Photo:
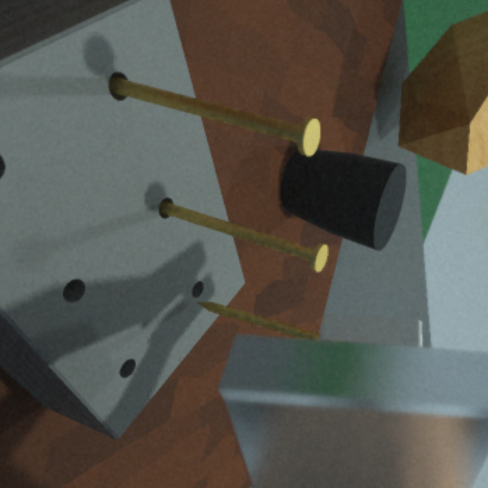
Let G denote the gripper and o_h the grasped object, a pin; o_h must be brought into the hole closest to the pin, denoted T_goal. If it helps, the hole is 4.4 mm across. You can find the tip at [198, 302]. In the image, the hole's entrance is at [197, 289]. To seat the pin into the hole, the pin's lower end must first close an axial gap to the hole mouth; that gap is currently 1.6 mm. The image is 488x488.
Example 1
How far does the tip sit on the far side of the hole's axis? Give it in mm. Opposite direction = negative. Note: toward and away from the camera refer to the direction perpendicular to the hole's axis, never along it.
-0.4
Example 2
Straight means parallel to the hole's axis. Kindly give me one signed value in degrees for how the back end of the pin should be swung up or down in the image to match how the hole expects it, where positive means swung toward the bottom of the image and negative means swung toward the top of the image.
+3°
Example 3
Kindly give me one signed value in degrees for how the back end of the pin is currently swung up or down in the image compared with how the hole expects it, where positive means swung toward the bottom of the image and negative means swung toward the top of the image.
-3°
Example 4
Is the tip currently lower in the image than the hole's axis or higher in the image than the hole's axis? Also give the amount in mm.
Lower, 3.0 mm
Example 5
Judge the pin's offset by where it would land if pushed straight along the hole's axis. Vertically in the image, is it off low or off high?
Low
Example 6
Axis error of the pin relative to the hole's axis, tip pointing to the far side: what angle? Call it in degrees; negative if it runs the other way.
-1
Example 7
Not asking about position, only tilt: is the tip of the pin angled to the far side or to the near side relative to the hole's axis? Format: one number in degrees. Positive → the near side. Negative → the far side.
1
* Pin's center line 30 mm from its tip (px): [312, 336]
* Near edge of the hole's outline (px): [192, 287]
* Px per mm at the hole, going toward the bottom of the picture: 4.1
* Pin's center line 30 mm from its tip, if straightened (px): [309, 343]
